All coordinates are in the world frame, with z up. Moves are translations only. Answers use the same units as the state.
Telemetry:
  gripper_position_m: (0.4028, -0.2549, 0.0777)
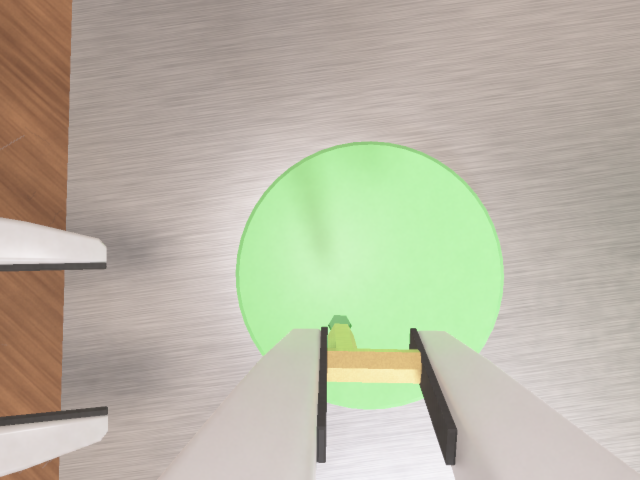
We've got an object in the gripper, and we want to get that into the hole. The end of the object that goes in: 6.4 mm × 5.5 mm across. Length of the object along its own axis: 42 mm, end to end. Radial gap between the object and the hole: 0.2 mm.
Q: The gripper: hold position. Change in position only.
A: (0.0000, 0.0000, 0.0000)
